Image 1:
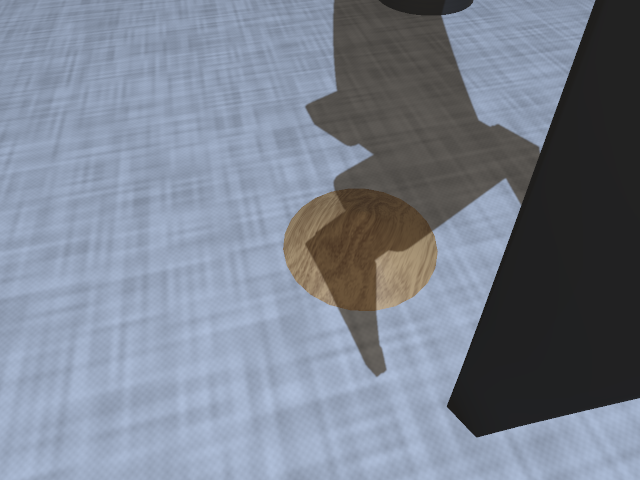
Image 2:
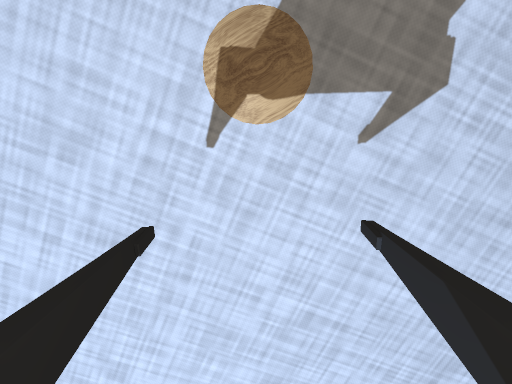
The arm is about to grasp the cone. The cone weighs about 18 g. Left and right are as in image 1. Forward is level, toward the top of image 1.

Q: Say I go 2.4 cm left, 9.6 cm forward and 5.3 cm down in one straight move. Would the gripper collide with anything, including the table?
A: No
